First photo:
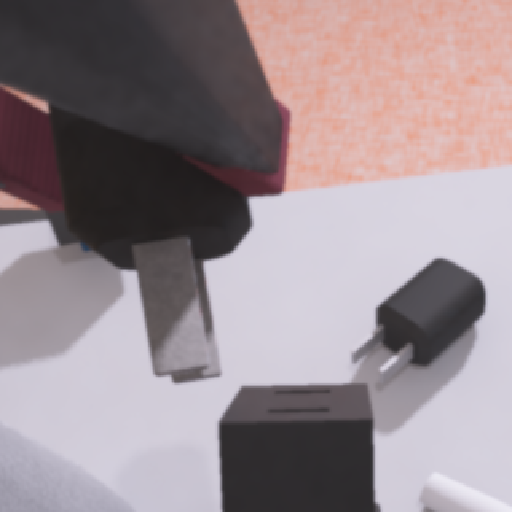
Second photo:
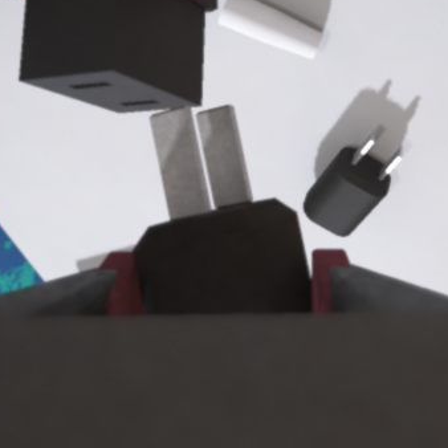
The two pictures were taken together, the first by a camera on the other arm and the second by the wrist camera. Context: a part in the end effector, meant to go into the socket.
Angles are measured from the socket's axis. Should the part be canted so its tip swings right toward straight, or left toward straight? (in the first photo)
Left
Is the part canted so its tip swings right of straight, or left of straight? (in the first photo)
Right
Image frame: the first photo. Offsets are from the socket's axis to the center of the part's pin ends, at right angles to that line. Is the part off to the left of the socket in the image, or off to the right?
It's off to the left.
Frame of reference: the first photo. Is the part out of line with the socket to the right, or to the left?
left
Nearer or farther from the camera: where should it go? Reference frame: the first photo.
nearer
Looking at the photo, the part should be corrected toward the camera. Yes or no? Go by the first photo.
Yes
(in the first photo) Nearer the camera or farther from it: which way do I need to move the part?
Nearer the camera.
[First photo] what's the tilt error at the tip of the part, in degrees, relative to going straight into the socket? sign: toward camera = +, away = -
+13°
